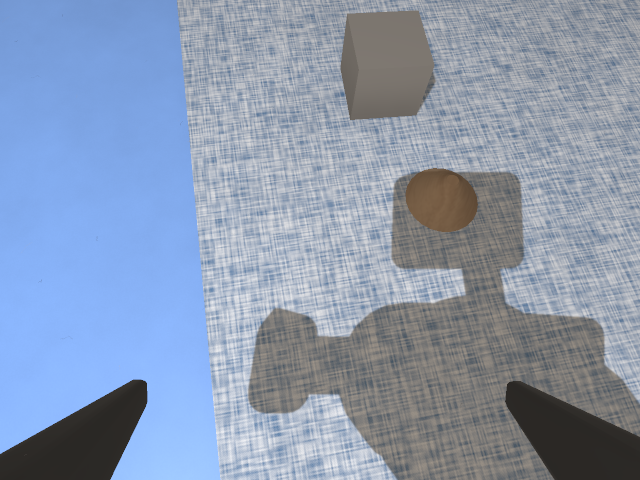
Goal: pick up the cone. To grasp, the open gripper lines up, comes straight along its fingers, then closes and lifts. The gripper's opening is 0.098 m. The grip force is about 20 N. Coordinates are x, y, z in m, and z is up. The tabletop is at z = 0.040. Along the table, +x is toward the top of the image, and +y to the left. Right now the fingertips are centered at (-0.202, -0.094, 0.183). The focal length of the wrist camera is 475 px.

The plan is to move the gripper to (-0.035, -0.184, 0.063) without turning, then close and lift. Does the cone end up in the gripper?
No.

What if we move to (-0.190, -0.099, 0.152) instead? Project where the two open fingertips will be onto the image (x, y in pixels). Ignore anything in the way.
(191, 367) and (476, 368)

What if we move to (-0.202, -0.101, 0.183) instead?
(174, 392) and (531, 393)

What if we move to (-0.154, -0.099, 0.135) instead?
(211, 283) and (451, 286)
